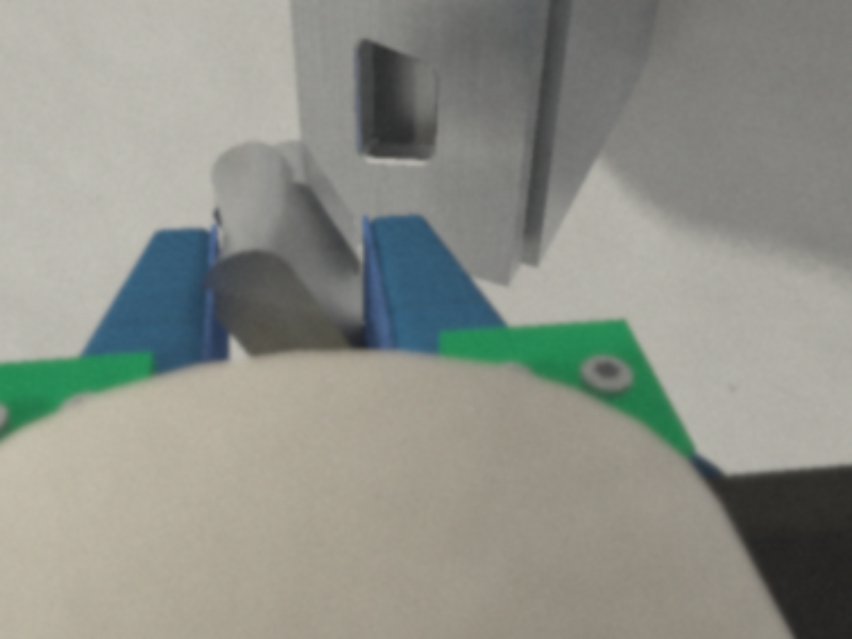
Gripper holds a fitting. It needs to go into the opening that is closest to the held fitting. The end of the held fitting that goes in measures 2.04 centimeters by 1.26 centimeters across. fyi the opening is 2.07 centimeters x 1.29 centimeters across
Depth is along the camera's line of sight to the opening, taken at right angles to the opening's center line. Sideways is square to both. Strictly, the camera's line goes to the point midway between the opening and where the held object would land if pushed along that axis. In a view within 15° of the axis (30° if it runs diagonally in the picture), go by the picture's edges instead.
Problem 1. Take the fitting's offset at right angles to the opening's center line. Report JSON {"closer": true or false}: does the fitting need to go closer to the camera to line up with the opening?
{"closer": true}
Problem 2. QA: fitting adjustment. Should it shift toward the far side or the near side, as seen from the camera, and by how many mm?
Near side, 5.1 mm
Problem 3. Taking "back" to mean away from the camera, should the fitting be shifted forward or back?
forward
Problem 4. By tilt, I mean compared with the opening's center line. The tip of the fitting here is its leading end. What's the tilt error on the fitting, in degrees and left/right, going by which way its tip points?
22° left
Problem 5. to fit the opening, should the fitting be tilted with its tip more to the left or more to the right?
right
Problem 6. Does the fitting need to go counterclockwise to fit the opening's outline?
No
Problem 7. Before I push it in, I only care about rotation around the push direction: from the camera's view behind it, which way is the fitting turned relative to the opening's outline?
Counterclockwise
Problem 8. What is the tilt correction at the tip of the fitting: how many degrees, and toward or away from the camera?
25° toward the camera
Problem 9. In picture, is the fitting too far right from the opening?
No
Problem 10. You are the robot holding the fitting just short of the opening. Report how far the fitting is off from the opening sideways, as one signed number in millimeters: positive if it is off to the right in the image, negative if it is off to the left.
-2.4 mm
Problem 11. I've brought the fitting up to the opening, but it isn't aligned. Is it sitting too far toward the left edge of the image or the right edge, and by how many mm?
The left edge, 2.4 mm
